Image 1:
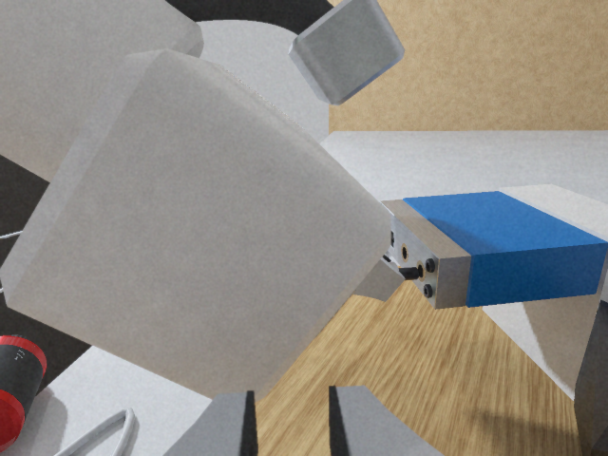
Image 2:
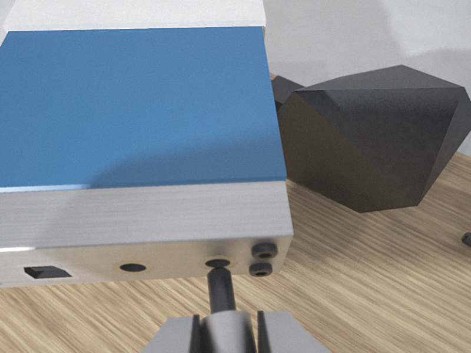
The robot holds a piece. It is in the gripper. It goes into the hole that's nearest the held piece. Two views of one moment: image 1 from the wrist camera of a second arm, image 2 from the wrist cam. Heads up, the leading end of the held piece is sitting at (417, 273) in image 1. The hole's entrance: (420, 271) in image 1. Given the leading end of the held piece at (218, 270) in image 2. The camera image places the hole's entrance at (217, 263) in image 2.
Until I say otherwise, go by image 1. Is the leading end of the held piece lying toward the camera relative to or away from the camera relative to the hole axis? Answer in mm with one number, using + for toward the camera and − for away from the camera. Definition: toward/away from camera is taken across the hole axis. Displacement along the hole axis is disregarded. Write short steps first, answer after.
Image 1: tip at (417, 273), hole at (420, 271)
Image 2: tip at (218, 270), hole at (217, 263)
Let g be the gap along the axis, d the offset away from image 1's camera, and s the offset downward in image 1
s ≈ 0.8 mm
In image 1 it looks 1.5 mm out along the axis: 0.93 g + 0.37 d = 1.5
In image 2 it looks 0.1 mm across the axis (right is positive): -0.86 d + 0.51 s = 0.1
Solving: g = 1.5 mm, d = 0.4 mm
Final answer: -0.4
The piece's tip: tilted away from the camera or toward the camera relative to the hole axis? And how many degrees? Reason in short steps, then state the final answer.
If it were straight, the piece would be seen about 69° from end-on
It's seen about 62° from end-on
Its tail end leans 69 - 62 = 7° toward the camera, so its tip points away from the camera
Final answer: Away, 7°
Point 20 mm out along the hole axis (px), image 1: (375, 275)
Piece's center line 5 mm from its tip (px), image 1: (406, 273)
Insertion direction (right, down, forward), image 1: [0.99, -0.08, 0.11]
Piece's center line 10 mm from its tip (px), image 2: (224, 315)
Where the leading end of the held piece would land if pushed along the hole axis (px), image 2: (218, 264)
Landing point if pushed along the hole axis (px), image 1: (420, 273)
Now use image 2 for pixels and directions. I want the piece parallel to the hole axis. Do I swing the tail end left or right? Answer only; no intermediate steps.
Left
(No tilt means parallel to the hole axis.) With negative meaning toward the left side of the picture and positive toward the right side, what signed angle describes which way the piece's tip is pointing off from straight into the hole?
-5°
